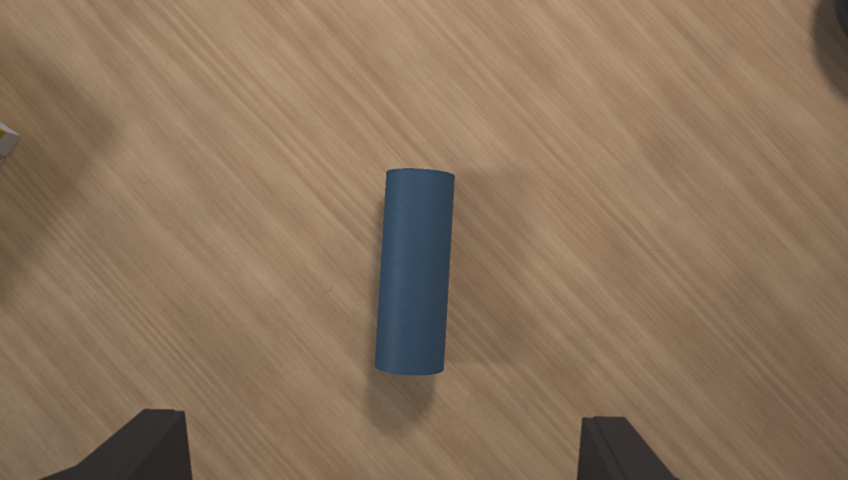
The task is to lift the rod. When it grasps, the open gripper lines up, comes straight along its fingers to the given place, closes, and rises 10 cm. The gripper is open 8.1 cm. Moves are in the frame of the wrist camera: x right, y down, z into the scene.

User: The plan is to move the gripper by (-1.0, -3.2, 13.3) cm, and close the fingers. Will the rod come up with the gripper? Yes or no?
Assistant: Yes
